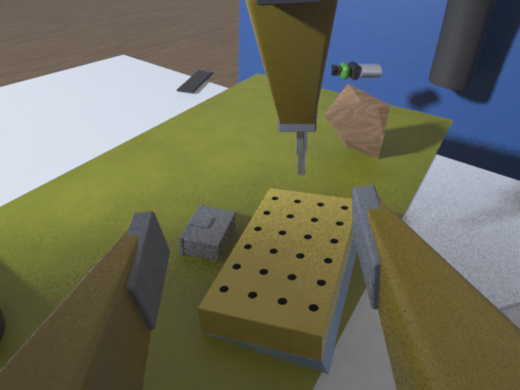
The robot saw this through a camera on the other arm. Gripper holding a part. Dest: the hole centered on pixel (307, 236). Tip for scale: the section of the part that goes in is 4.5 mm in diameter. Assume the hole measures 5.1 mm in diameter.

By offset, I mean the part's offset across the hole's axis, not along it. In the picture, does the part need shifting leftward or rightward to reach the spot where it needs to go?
It needs shifting rightward.
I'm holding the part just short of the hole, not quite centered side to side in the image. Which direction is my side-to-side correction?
Rightward.
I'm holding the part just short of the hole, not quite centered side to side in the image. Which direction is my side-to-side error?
Leftward.
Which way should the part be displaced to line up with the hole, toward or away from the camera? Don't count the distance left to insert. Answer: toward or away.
away
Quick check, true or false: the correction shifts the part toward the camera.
False
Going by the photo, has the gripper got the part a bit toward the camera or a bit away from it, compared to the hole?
A bit toward the camera, 6.1 mm.
